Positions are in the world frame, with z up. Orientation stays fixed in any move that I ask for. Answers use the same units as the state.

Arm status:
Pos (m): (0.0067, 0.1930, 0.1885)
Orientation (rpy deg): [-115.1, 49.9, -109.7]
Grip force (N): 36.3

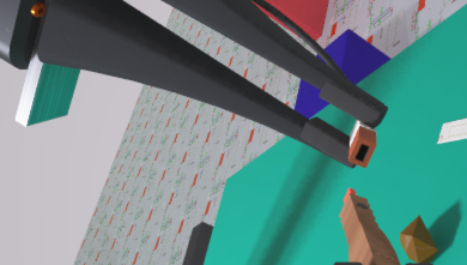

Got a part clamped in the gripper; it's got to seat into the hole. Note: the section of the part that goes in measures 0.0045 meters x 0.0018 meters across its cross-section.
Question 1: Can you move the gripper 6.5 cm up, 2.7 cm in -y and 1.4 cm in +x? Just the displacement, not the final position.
(0.0140, -0.0270, 0.0650)

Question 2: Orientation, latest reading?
[-115.1, 49.9, -109.7]
